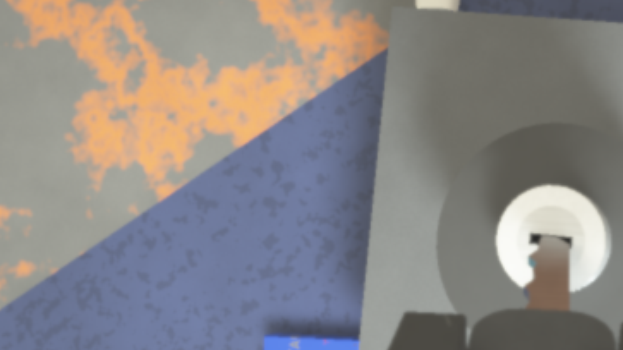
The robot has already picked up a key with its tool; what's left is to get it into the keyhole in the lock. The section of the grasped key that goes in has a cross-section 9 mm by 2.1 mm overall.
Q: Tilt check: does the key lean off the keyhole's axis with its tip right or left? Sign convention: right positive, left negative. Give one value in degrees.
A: -8
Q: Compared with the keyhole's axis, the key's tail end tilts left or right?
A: Right
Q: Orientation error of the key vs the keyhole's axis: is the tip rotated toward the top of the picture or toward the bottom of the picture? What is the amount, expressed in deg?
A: Up, 31°
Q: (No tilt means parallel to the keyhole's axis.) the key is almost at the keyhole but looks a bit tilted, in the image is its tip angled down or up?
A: its tip is angled up.
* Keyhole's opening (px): (550, 240)
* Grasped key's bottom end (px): (548, 240)
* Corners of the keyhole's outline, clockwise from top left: (529, 232), (572, 237), (571, 248), (528, 244)
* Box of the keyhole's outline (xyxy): [528, 232, 572, 248]
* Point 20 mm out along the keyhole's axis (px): (530, 239)
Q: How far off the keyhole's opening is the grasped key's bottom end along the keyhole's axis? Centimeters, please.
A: Hard to tell from nearly end-on: roughly 0.00 to 0.50 cm. A side view would settle it.
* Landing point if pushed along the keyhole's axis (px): (550, 240)
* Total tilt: 32°
